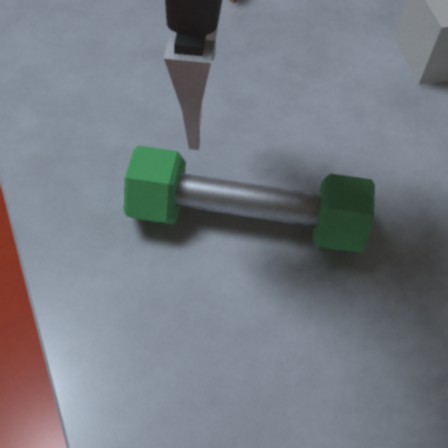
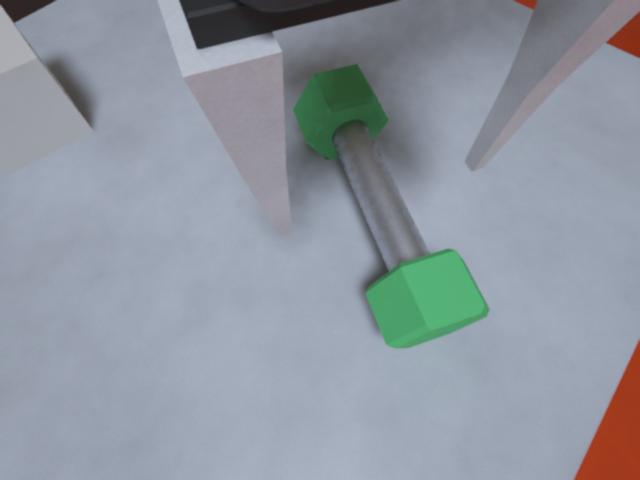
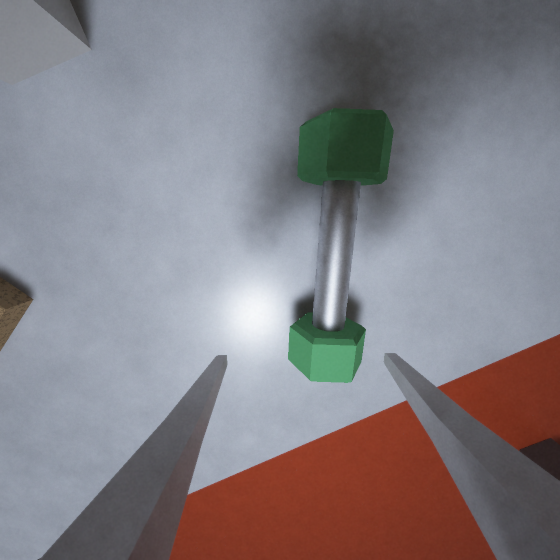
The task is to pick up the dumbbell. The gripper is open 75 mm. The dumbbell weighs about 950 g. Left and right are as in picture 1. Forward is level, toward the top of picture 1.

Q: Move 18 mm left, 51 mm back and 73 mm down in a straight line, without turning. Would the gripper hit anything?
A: Yes
